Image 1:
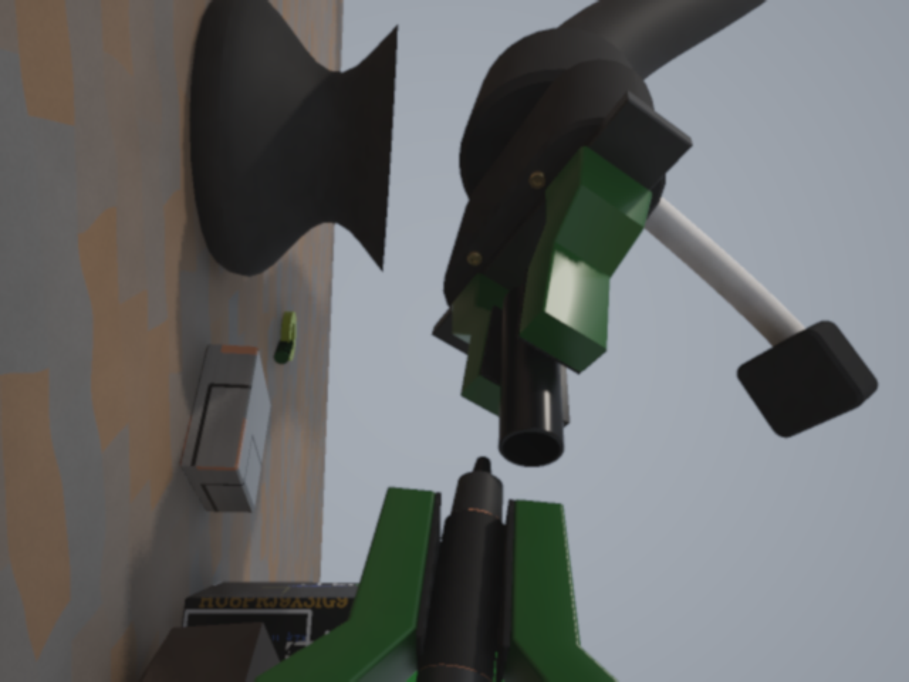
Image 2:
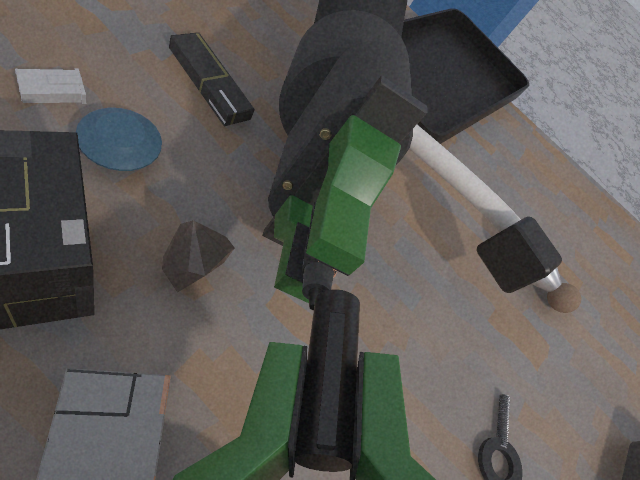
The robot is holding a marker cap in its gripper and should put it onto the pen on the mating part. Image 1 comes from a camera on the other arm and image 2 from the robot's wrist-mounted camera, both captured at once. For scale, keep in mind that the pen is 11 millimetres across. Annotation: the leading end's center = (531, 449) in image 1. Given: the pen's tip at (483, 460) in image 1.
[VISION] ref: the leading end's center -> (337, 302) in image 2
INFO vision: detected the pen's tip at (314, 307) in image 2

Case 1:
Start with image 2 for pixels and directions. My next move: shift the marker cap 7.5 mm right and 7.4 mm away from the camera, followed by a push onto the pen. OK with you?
No. That move goes the wrong way. Swing the marker cap's rear end 4 degrees towards the camera, pivoting on its leading end. Shift the marker cap 7.5 mm left and 7.4 mm away from the camera. Then push it straight on.
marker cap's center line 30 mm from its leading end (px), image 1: (530, 351)
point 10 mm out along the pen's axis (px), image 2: (310, 332)
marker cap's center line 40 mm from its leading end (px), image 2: (326, 429)
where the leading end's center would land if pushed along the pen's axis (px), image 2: (338, 296)
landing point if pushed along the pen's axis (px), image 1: (530, 457)
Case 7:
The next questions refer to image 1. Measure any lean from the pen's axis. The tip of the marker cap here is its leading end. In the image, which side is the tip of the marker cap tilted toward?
Right
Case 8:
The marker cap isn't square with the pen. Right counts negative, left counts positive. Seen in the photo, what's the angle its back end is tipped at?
3°
